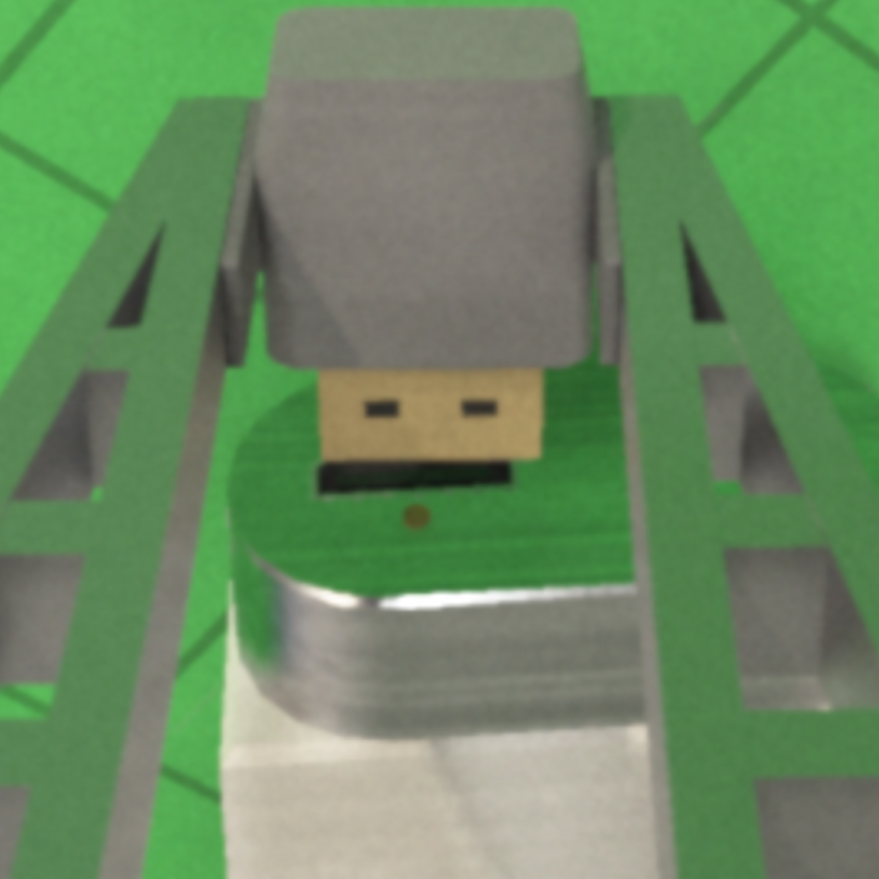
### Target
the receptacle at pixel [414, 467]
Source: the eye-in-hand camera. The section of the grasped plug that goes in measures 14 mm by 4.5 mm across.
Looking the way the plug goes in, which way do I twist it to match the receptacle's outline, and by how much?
Counterclockwise, 4°
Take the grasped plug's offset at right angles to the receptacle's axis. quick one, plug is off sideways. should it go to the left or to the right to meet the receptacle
to the left
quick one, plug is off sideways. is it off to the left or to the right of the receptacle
to the right
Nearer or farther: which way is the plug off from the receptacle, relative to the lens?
Nearer
